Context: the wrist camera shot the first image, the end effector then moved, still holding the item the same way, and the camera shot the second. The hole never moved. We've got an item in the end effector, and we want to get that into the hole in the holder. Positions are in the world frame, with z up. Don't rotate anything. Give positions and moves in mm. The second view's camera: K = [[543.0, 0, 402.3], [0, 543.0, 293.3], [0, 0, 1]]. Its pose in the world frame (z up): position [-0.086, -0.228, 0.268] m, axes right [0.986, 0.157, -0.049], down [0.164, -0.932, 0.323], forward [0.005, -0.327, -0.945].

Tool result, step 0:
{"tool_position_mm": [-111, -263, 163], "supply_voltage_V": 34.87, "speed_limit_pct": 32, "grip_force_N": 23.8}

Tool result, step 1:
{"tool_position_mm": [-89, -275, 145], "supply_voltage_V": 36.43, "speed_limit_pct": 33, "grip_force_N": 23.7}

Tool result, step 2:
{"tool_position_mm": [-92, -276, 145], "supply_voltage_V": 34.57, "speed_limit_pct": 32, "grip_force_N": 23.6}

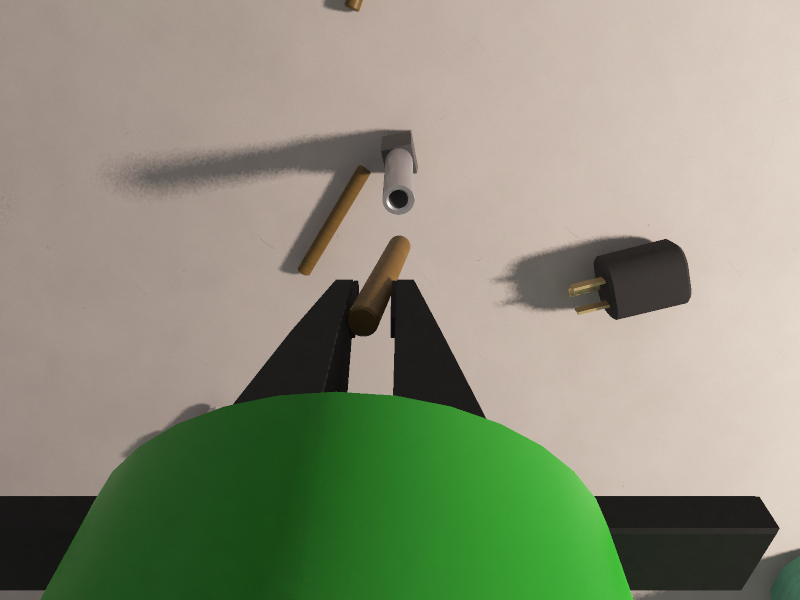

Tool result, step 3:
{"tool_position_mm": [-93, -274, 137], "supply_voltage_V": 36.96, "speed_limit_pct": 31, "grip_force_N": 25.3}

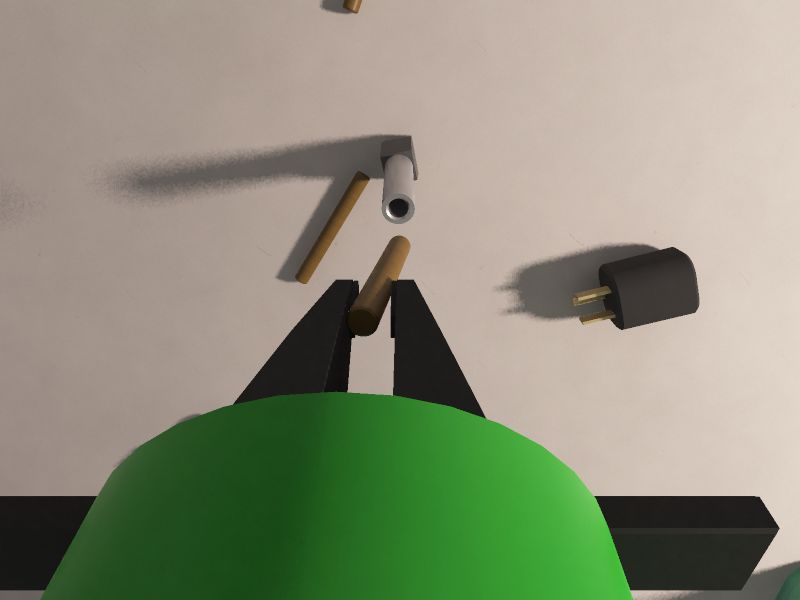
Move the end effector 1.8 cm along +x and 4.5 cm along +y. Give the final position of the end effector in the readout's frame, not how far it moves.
[-75, -229, 137]

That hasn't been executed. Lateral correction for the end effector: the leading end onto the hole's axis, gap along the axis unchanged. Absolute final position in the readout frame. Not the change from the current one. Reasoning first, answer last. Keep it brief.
Now at [-93, -274, 137]
Move by [-1, 0, 0]
x: -93 - 1 = -94
y: -274 + 0 = -274
z: 137 + 0 = 137
Final answer: [-94, -274, 137]

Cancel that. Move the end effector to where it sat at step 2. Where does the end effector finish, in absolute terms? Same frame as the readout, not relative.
[-92, -276, 145]
